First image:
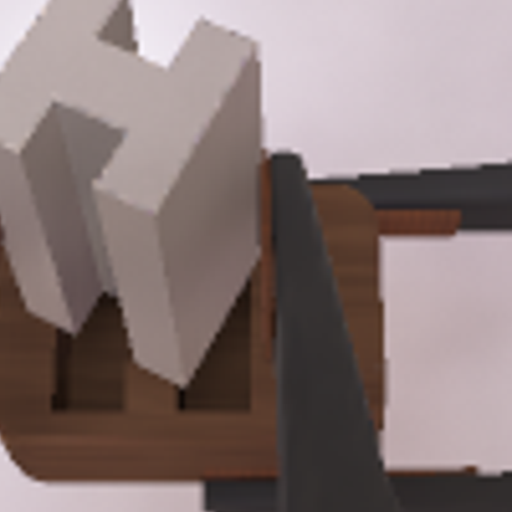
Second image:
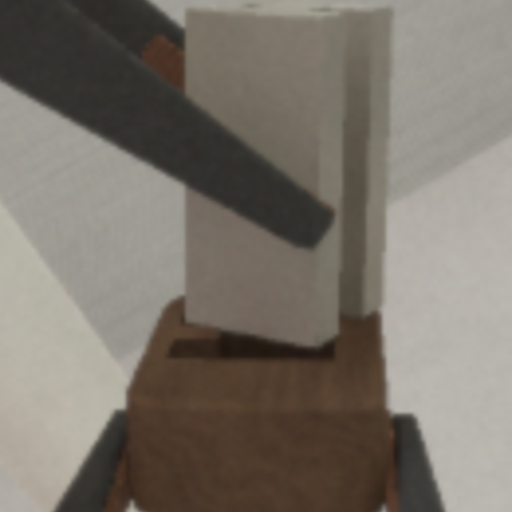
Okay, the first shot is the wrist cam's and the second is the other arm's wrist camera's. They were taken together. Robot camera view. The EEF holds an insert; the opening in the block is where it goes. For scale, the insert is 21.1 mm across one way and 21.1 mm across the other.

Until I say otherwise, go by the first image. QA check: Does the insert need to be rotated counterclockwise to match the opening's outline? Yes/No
Yes
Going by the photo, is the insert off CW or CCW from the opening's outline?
It's off 27° CW.
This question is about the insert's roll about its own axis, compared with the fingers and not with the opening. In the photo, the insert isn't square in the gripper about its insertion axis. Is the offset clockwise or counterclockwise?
Clockwise
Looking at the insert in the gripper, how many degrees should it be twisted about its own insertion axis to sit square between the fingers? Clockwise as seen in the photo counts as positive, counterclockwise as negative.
-27°
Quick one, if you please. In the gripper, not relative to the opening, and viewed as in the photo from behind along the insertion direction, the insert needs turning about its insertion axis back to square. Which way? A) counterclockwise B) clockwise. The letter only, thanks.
A
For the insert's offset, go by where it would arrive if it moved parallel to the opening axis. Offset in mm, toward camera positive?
-4 mm
